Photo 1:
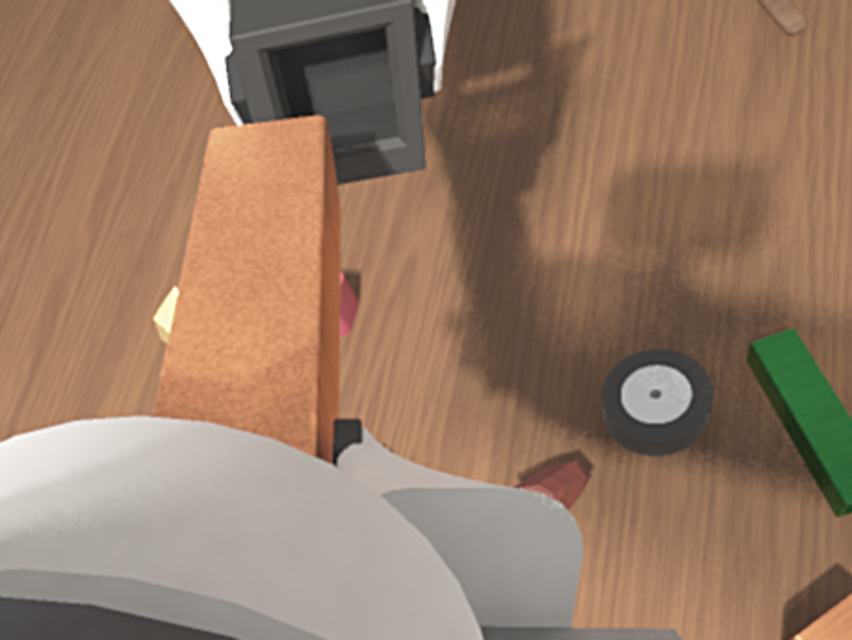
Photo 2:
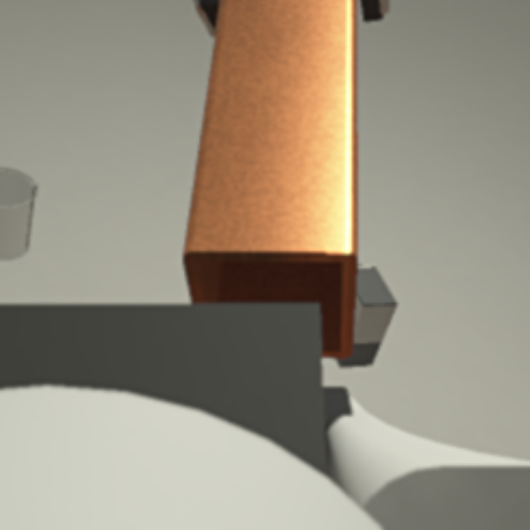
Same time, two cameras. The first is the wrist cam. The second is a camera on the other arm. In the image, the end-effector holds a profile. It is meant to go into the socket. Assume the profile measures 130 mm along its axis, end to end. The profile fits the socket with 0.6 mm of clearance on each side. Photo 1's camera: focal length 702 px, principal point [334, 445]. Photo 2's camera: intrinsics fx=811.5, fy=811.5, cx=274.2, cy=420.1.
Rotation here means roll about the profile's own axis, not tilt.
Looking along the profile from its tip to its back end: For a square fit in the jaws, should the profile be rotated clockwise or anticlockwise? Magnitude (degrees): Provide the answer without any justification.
Anticlockwise, 8°

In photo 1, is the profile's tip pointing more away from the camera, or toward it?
Away

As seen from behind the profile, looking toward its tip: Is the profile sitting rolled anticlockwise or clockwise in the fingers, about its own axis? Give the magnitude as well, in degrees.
Anticlockwise, 8°
